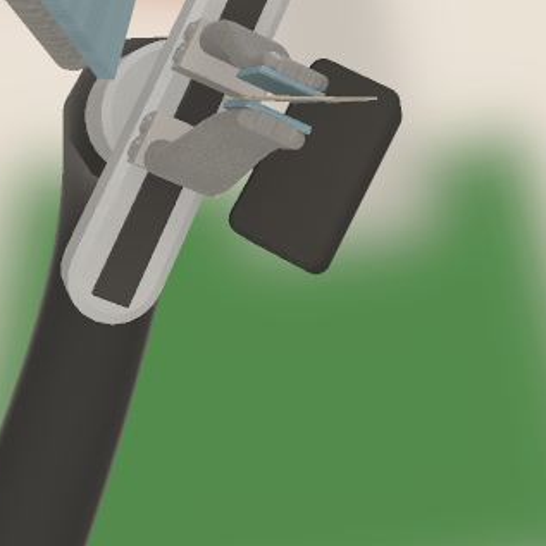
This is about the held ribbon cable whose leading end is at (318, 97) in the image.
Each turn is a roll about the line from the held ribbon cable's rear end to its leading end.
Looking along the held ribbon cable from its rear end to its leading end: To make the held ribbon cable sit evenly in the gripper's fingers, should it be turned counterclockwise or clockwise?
counterclockwise

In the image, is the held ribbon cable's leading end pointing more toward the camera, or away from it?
toward

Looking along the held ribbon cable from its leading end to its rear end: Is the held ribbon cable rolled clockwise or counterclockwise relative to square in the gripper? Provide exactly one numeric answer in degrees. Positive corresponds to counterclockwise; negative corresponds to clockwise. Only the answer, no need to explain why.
+22.7
